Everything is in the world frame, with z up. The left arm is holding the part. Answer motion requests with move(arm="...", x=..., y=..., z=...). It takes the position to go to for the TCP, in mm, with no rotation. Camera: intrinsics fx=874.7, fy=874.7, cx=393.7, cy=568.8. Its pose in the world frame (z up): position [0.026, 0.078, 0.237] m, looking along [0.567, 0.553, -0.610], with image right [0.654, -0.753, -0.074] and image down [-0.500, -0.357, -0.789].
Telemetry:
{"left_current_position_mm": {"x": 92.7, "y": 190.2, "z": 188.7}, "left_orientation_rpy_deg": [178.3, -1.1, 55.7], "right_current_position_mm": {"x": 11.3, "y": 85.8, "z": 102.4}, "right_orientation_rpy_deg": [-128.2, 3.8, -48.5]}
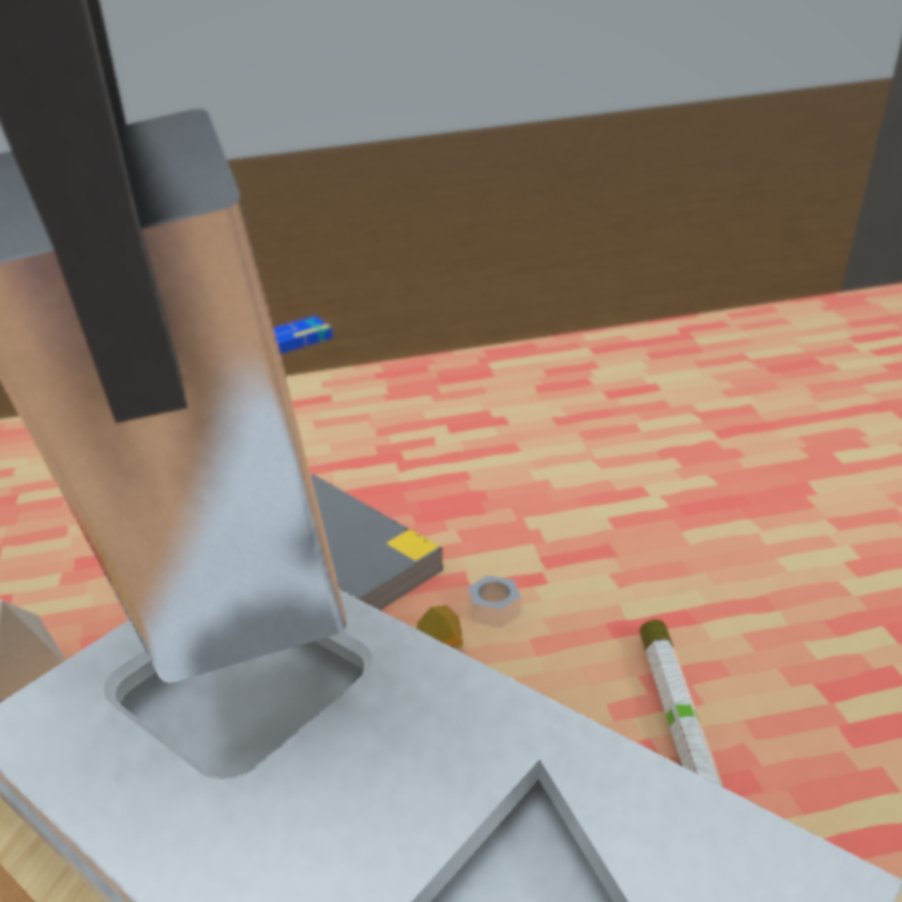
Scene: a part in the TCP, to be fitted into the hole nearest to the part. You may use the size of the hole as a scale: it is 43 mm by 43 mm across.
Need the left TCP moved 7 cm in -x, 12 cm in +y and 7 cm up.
move(arm="left", x=22.7, y=310.2, z=258.7)
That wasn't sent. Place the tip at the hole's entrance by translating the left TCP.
move(arm="left", x=92.1, y=198.0, z=162.0)
